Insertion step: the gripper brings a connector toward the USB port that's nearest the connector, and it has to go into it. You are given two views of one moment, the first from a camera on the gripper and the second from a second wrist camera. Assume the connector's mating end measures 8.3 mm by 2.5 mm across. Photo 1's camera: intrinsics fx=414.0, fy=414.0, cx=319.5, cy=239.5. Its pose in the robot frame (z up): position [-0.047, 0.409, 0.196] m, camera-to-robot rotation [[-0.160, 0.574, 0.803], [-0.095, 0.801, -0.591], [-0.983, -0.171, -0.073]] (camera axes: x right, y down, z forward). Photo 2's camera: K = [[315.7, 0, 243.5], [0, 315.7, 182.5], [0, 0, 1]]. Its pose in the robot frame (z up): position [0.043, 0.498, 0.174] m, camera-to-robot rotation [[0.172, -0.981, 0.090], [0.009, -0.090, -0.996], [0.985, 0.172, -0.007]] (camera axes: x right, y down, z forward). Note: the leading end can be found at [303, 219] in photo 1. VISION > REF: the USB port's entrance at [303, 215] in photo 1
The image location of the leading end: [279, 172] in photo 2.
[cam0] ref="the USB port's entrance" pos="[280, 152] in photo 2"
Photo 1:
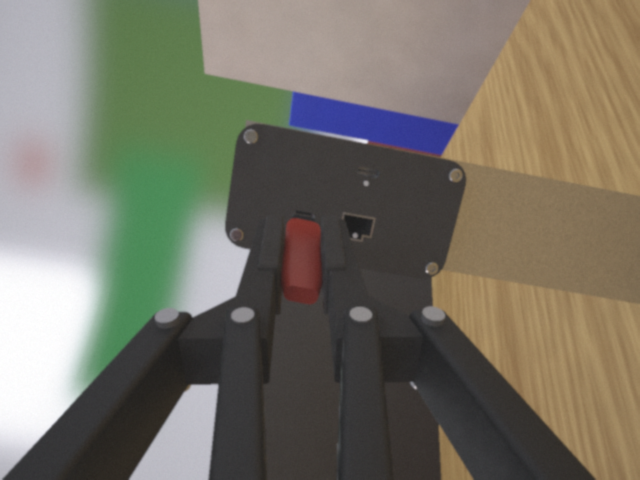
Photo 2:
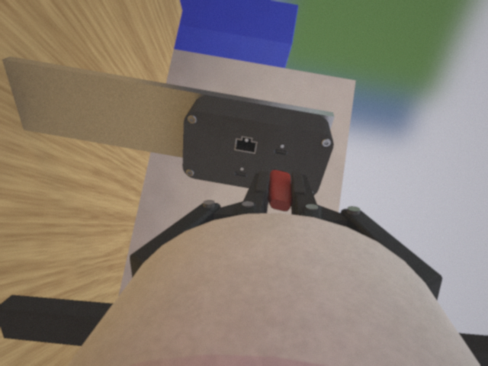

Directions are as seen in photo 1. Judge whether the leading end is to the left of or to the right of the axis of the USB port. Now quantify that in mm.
0.2 mm right
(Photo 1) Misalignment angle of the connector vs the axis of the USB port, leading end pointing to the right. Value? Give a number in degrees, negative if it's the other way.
+1
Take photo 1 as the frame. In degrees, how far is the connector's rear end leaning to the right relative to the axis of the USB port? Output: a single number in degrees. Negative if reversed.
-1
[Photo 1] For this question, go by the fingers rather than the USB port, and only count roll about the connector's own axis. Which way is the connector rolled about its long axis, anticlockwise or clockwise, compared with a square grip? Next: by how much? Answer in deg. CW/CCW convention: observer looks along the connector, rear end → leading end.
13° clockwise
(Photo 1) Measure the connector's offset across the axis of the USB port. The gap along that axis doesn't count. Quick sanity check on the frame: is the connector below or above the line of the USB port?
Above
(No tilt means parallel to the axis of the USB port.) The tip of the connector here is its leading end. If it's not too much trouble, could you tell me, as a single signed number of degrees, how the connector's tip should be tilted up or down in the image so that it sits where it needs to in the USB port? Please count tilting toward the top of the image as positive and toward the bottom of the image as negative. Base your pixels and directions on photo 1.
-15°
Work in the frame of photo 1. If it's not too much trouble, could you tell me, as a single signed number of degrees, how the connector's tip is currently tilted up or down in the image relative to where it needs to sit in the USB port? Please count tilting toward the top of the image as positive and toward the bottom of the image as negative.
+15°
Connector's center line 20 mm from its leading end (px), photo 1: [302, 245]
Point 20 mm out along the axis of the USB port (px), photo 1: [303, 225]
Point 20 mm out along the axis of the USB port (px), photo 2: [280, 169]
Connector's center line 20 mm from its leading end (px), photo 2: [280, 184]
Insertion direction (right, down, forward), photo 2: [0.11, -0.58, 0.81]
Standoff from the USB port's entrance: 19.5 mm
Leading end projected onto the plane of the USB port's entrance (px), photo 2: [280, 155]
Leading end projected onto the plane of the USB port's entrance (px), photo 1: [303, 210]
